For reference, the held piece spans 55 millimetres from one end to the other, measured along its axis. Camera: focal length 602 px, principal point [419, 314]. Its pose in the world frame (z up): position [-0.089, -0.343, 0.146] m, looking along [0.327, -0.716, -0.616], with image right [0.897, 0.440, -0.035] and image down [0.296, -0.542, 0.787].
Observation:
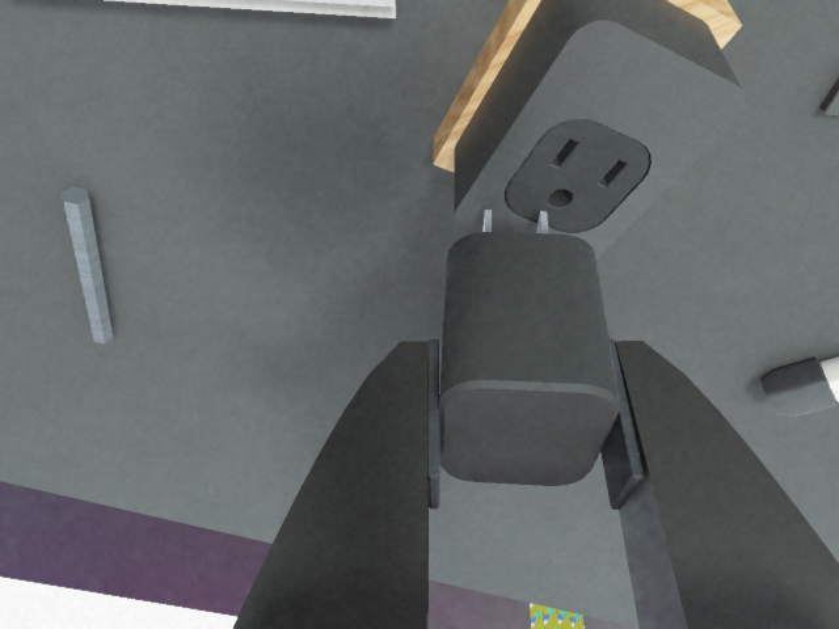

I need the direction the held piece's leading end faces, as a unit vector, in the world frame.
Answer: [0.04, 0.00, -1.00]

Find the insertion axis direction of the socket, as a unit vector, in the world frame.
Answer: [0.00, 0.00, -1.00]

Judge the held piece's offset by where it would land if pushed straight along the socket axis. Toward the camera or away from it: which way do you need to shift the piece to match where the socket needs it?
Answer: Toward

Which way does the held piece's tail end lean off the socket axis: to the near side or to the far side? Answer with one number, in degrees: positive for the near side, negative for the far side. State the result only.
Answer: 1

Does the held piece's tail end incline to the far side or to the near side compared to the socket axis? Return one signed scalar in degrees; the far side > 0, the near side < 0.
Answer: -1

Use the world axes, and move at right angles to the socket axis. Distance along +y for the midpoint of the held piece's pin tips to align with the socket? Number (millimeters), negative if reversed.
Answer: 18.7

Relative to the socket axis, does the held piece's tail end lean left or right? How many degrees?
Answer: 1 degree left

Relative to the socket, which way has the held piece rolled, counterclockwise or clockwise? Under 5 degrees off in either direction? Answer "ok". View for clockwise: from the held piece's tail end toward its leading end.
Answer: Counterclockwise

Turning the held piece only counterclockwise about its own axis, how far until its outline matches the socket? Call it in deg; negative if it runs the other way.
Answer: -25

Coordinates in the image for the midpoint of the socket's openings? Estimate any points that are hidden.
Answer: [575, 181]

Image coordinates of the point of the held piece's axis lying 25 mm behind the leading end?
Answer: [515, 315]

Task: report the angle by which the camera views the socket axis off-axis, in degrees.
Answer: 41

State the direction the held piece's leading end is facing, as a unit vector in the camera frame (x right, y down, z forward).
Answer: [0.07, -0.77, 0.63]

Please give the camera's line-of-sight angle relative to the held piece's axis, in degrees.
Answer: 43

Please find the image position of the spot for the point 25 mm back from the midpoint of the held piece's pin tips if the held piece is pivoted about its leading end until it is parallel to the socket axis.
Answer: [518, 317]

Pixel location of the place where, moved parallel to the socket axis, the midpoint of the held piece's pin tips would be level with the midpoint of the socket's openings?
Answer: [511, 227]

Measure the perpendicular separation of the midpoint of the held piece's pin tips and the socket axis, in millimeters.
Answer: 19.3
